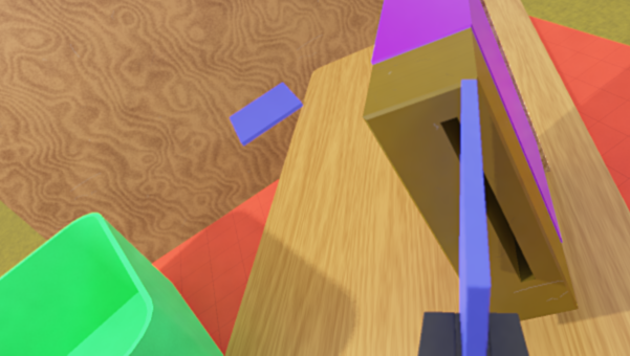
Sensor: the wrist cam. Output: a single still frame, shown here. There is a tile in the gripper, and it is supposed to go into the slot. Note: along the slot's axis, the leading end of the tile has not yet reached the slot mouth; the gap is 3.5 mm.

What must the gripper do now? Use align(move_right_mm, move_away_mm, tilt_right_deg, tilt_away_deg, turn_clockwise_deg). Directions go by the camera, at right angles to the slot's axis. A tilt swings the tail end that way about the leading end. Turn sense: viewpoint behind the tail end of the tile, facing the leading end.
align(6.7, 12.7, 2, 2, -22)
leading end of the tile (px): [466, 187]
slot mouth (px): [492, 209]
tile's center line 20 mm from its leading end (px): [468, 241]
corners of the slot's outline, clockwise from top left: [439, 122], [457, 116], [535, 279], [520, 282]
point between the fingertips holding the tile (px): [469, 338]
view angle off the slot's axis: 45°
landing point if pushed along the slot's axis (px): [466, 178]
